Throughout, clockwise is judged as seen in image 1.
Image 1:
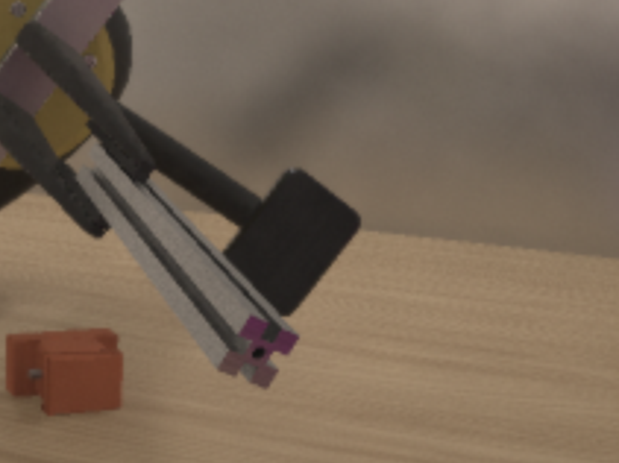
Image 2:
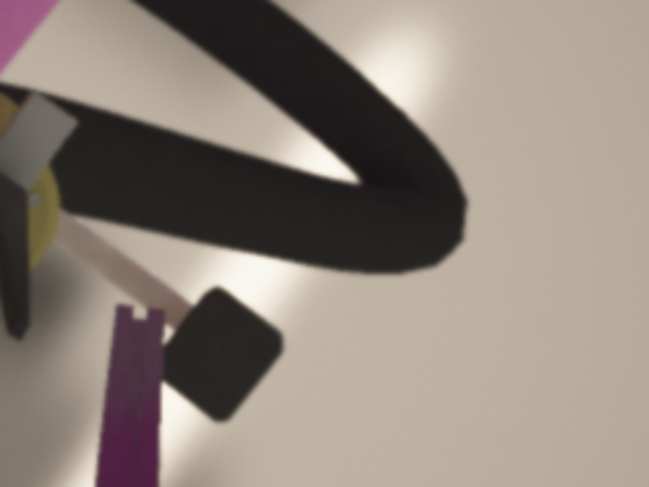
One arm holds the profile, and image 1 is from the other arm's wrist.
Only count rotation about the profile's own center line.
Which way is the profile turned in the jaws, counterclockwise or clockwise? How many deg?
8.7° counterclockwise
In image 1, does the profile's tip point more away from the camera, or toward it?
toward
